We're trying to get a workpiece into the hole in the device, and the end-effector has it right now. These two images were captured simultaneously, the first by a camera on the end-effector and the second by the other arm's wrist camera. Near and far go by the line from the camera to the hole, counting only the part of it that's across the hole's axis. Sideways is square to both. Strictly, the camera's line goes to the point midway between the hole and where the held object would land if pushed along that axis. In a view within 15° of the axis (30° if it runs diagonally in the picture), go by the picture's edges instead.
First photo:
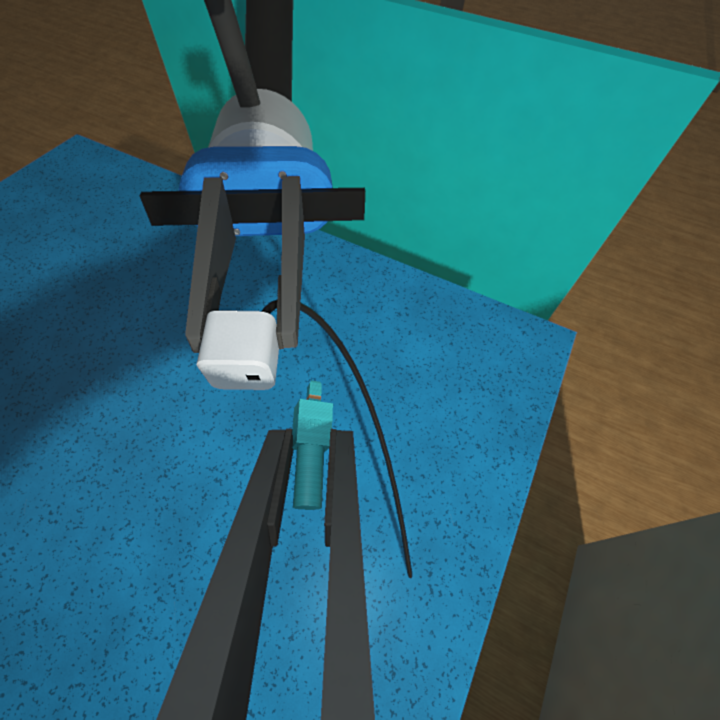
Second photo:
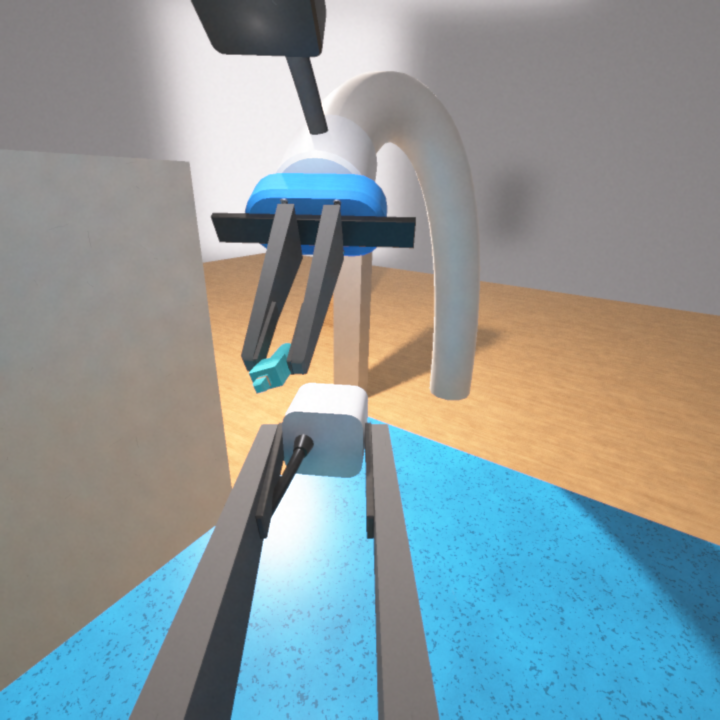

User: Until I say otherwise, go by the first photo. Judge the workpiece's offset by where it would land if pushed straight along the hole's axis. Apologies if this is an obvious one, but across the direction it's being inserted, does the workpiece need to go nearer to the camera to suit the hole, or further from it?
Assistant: further
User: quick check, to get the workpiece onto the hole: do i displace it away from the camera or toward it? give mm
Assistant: away from the camera, 10.5 mm
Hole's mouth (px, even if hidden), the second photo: [317, 410]
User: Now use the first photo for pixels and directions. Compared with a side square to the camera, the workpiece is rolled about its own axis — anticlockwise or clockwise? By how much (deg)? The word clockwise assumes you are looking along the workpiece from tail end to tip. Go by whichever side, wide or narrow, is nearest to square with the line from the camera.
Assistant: Hard to tell from this view: somewhere between 41.0° clockwise and 1.0° clockwise. A closer look or another angle would help.
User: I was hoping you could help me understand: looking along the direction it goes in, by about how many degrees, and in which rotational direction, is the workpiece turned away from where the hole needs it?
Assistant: 18.9° clockwise
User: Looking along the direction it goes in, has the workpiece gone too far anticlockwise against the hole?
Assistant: No
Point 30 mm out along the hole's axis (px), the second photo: [329, 381]
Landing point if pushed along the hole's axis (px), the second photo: [254, 393]
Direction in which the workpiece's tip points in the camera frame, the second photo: [-0.09, 0.36, -0.93]
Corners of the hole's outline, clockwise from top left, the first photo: [246, 375], [258, 375], [260, 380], [248, 380]
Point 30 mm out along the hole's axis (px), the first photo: [243, 447]
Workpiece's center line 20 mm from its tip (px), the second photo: [272, 371]
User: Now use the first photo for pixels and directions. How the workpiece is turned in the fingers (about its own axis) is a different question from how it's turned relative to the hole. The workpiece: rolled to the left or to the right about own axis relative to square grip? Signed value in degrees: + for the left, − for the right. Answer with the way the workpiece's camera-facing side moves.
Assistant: -18.9
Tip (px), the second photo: [258, 389]
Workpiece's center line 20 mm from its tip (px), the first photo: [311, 430]
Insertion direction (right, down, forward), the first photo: [0.00, -0.88, 0.47]
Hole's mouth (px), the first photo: [253, 377]
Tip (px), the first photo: [314, 382]
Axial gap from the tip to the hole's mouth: 4.8 mm
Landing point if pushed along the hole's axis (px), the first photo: [315, 372]
